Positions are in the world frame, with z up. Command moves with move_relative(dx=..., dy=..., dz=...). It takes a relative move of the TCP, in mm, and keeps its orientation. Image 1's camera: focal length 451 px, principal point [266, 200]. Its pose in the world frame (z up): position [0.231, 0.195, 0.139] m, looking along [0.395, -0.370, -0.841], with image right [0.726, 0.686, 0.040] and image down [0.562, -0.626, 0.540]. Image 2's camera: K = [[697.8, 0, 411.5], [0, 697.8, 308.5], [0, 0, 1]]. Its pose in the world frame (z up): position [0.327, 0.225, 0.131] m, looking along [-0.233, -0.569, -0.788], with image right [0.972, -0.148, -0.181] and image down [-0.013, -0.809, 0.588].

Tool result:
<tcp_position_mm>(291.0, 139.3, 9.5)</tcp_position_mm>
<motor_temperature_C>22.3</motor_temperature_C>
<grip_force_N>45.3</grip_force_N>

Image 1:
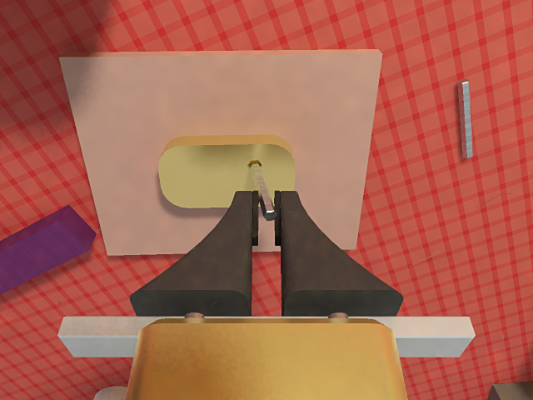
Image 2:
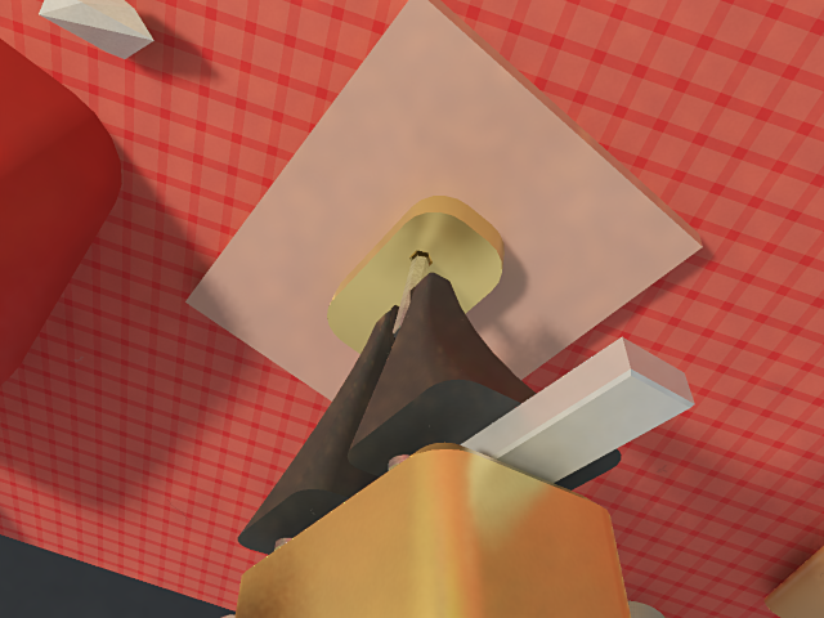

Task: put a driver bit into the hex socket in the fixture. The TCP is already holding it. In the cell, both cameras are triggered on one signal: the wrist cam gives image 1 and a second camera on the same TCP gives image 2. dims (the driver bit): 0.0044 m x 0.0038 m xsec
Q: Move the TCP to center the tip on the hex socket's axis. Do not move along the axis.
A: move_relative(dx=-0.2, dy=-0.1, dz=0.0)
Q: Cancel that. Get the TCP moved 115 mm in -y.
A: move_relative(dx=0.0, dy=-115.0, dz=0.0)
